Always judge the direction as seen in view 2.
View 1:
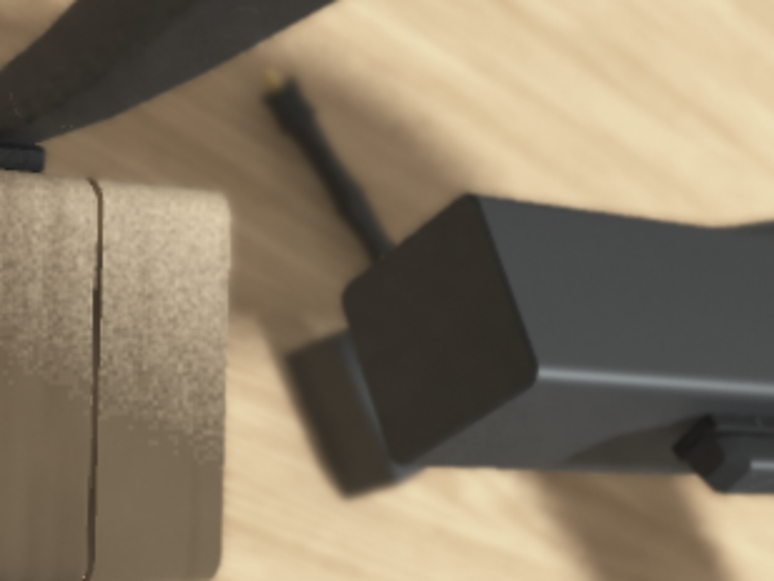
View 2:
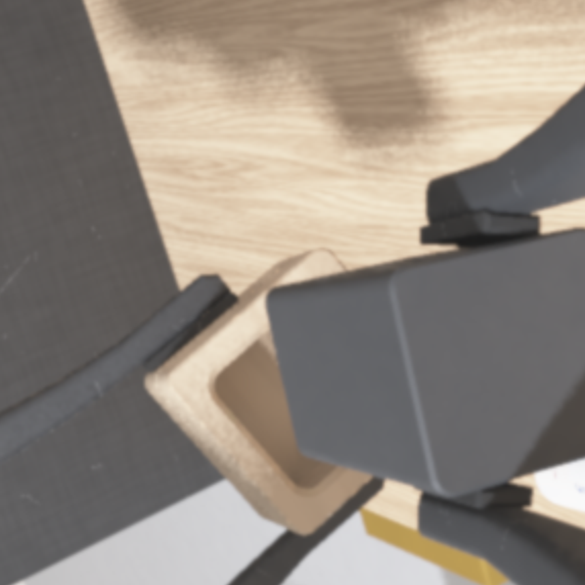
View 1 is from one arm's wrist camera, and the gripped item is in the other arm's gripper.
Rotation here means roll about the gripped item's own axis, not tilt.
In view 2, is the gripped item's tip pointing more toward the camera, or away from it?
away
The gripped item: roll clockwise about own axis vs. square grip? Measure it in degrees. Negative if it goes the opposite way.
-15
